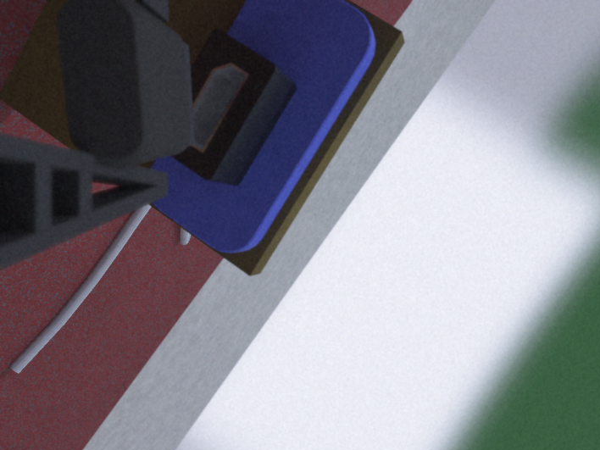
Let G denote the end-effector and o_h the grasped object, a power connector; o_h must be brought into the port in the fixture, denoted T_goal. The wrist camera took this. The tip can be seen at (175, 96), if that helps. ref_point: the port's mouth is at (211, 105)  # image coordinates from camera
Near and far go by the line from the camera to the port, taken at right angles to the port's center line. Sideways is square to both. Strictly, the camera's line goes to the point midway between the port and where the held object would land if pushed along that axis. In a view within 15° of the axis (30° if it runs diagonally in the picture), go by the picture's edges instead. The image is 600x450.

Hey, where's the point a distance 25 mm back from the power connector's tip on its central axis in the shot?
(148, 90)

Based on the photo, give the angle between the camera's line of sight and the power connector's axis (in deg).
12.0

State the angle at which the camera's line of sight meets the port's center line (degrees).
27.5

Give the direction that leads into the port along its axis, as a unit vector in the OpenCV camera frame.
[0.21, -0.04, 0.98]

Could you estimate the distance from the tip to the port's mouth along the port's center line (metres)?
0.0176

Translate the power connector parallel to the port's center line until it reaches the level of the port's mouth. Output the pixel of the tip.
(206, 111)

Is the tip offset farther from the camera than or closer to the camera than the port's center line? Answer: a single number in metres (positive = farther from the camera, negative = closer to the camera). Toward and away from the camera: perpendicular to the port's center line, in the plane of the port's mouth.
0.0006

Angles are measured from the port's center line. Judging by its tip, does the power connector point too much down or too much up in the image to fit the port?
up

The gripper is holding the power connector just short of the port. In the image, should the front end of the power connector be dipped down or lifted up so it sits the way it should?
down

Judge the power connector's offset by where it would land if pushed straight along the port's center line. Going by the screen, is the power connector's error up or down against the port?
The error is down on the screen.

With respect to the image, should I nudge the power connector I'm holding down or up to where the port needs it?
up

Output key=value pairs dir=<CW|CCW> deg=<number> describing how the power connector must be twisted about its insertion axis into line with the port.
dir=CW deg=32.8

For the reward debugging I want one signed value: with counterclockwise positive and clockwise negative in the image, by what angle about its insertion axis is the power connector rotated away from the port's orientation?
32.8°

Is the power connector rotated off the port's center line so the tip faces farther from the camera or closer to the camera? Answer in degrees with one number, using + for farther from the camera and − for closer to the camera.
19.3

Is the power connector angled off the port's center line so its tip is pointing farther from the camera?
yes
